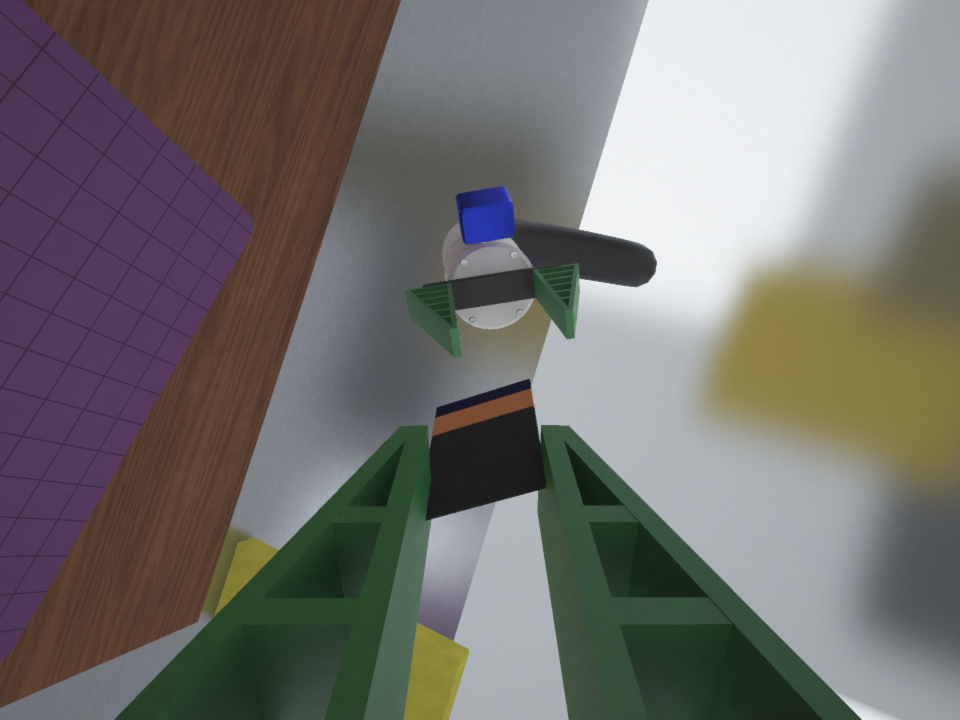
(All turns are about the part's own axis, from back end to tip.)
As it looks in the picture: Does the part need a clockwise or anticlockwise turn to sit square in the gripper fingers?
Clockwise
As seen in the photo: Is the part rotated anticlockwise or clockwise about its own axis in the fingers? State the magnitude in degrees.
19.8 degrees anticlockwise
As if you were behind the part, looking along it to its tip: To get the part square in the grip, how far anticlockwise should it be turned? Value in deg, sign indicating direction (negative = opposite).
-19.8
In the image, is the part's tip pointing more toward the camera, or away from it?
Away
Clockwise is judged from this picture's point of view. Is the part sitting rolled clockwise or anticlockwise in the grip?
Anticlockwise
